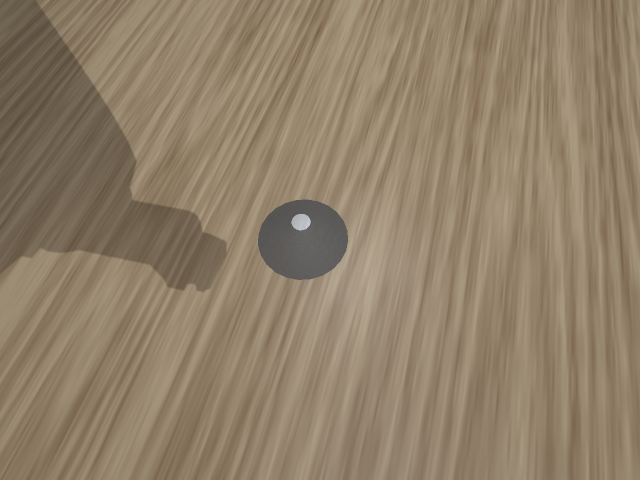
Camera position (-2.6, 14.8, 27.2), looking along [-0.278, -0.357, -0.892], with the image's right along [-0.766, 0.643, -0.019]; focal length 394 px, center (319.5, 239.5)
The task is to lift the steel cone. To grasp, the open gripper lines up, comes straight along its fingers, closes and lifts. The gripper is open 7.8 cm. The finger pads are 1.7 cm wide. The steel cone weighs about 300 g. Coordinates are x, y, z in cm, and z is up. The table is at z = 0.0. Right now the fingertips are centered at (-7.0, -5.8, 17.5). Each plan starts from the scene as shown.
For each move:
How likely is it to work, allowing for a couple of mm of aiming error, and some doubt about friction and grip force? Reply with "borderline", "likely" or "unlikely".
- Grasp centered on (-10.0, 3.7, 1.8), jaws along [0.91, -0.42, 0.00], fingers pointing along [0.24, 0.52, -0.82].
unlikely
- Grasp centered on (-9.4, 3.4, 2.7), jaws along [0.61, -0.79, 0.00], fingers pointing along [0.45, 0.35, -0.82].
unlikely
